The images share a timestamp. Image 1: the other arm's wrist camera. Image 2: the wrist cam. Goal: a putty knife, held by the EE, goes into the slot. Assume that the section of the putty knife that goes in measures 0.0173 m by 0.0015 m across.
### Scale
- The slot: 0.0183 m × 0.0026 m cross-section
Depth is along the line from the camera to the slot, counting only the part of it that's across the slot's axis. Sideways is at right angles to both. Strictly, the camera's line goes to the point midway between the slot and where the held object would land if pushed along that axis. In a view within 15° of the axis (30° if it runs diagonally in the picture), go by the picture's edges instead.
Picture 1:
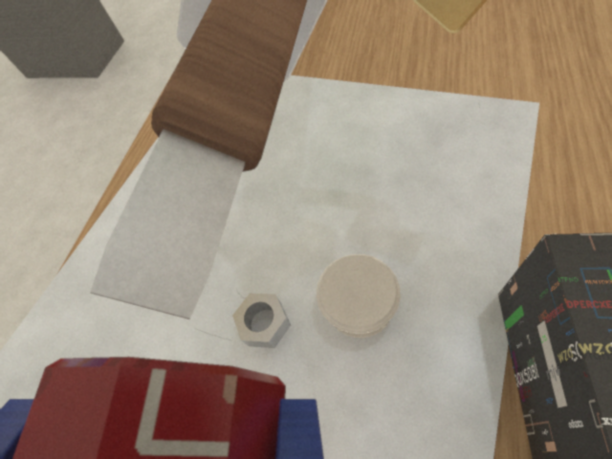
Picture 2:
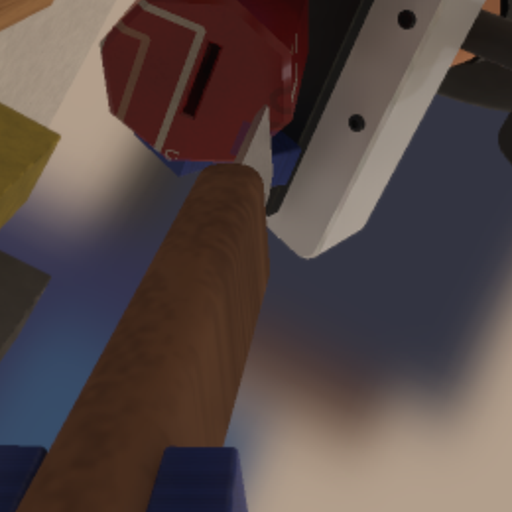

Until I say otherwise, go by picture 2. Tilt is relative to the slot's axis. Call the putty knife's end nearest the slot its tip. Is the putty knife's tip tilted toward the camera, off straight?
No.

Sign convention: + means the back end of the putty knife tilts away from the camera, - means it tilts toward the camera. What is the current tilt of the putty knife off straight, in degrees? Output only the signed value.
-7
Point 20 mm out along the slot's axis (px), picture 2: x=177, y=128

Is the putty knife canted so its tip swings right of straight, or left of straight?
Right
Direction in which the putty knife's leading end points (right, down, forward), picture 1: [-0.16, 0.85, -0.50]

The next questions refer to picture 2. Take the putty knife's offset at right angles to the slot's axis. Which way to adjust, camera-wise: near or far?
Near.
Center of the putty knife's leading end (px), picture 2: x=268, y=139
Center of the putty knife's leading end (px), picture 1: x=141, y=306
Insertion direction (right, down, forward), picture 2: [0.02, -0.48, 0.87]
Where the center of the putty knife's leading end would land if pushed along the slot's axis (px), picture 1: x=128, y=358
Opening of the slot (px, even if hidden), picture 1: x=182, y=372
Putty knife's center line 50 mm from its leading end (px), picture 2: x=216, y=275
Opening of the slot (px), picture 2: x=200, y=81
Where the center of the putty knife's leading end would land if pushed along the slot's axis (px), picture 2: x=273, y=120
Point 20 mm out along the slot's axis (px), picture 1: x=200, y=274
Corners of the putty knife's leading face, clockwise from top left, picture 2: x=264, y=104, x=268, y=104, x=272, y=173, x=269, y=173

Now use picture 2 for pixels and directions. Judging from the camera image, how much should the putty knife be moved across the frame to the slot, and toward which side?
17.5 mm toward the left

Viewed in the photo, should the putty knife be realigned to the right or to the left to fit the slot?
Left

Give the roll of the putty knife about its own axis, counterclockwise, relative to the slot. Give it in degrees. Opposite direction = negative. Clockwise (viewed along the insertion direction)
+26

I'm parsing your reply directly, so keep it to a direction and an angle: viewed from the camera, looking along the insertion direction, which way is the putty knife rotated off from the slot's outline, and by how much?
counterclockwise 26°
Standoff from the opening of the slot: 0.80 cm
